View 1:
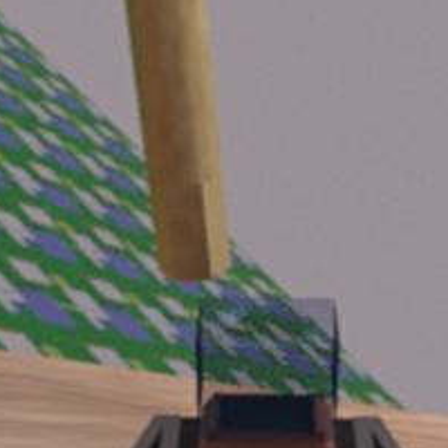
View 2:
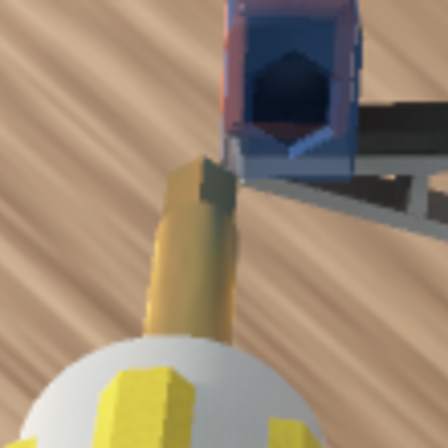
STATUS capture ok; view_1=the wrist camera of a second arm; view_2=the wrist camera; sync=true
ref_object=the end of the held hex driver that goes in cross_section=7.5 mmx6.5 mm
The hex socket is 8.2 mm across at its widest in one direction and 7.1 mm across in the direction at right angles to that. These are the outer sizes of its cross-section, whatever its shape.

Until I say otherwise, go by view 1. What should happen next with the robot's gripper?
Tilt the held hex driver's rear end 4.8 deg right and 2.4 deg to the near side, pivoting on its leading end. Move the held hex driver 7.2 mm right and 8.3 mm to the near side. Then guide it straight in.
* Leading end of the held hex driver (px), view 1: [195, 272]
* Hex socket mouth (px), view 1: [267, 321]
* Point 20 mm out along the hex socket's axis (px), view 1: [269, 113]
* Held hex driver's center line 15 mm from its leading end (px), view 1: [178, 124]
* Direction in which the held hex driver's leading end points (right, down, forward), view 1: [0.08, 0.87, 0.48]
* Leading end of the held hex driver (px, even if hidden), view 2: [202, 192]
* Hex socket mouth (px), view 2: [291, 105]
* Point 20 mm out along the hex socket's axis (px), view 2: [297, 183]
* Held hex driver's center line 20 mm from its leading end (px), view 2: [192, 293]
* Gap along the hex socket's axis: 1.9 mm
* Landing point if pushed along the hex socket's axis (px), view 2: [202, 184]
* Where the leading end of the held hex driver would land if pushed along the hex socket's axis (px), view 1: [196, 290]
